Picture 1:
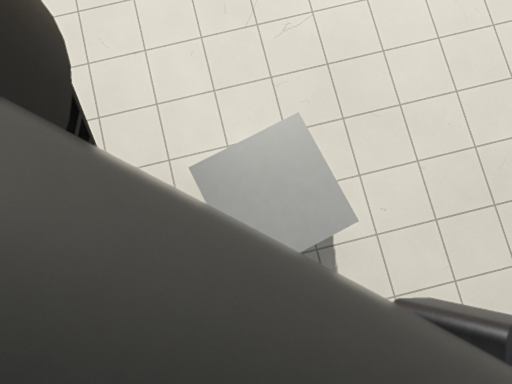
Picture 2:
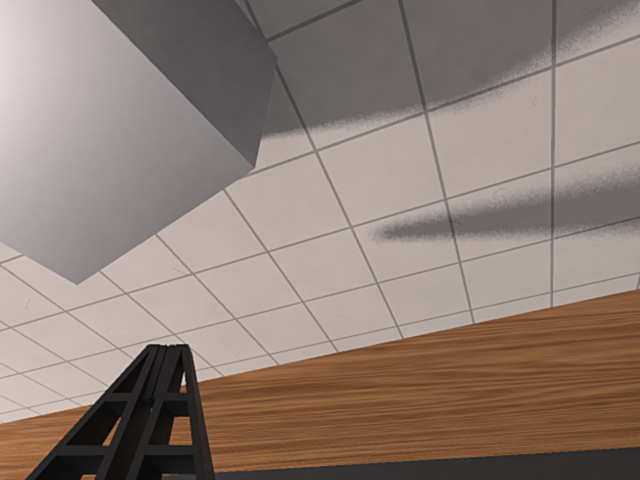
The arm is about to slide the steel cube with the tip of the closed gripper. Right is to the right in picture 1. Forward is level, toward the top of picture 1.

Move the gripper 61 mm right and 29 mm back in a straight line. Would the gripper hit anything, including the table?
Yes
